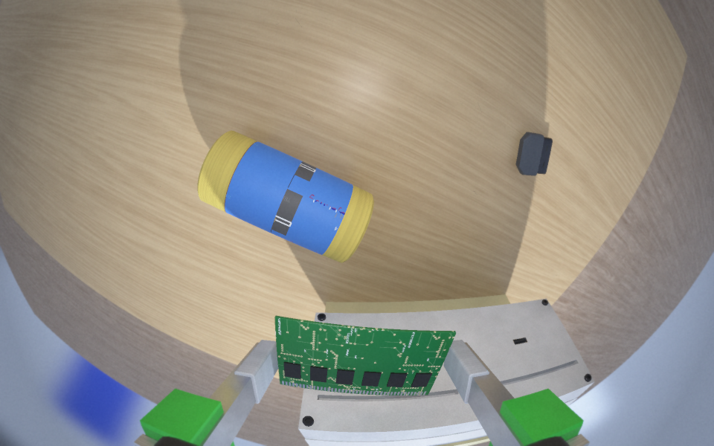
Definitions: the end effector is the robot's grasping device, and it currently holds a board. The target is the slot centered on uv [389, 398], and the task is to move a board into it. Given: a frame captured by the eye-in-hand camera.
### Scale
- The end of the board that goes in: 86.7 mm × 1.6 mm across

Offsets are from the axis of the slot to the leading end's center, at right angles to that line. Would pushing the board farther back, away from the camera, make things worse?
No
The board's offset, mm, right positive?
-20.5 mm
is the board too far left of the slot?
yes
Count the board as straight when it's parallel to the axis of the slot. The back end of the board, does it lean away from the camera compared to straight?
Yes
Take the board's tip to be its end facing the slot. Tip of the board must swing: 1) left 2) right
2
